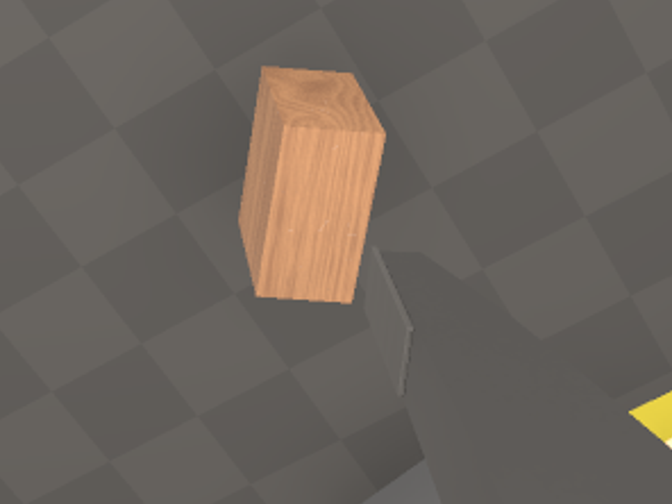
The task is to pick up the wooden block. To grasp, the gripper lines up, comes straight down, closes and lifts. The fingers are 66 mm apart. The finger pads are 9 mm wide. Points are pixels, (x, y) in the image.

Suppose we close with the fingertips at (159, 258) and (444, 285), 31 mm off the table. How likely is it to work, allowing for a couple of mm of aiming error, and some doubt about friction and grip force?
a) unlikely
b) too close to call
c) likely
b
